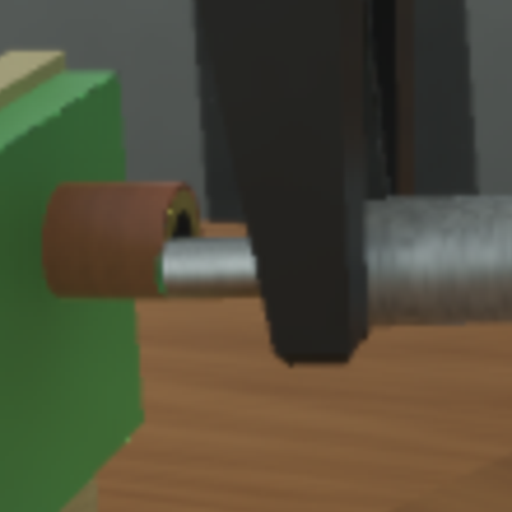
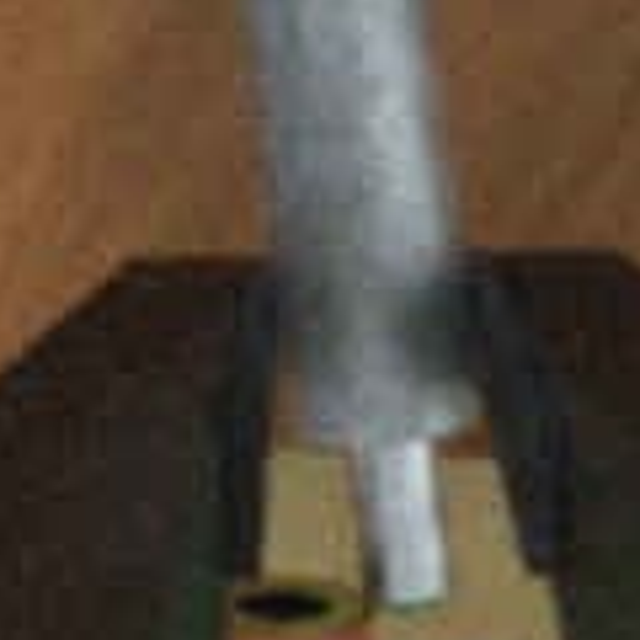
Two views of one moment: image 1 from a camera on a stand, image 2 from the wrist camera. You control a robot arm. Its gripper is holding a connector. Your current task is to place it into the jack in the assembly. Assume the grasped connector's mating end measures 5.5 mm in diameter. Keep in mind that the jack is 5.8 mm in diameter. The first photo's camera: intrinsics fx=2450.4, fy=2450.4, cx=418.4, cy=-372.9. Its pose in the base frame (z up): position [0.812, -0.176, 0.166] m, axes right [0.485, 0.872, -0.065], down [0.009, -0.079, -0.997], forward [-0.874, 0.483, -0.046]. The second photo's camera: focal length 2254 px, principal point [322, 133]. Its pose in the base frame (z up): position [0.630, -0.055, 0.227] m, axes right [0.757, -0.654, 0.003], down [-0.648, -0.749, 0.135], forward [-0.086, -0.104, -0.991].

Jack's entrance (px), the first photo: [182, 241]
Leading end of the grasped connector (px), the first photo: [159, 269]
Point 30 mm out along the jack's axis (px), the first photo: [491, 244]
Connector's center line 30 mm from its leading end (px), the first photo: [486, 259]
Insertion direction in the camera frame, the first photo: [-0.97, 0.05, 0.25]
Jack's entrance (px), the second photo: [283, 605]
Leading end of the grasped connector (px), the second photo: [410, 600]
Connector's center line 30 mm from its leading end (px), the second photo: [344, 101]
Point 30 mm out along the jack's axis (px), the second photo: [303, 101]
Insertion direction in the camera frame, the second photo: [-0.04, 0.99, 0.13]
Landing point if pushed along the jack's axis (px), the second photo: [410, 608]
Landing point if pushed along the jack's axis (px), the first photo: [155, 269]
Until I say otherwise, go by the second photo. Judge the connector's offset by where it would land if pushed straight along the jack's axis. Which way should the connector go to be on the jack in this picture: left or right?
left
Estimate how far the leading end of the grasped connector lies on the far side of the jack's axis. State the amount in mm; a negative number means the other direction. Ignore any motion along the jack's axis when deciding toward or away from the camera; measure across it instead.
0.6
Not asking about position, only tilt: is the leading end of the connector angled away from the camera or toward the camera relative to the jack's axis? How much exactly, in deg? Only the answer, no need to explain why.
0°
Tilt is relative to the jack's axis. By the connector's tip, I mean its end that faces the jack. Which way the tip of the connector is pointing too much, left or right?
It points too much to the right.
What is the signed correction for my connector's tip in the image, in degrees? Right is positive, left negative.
-10°
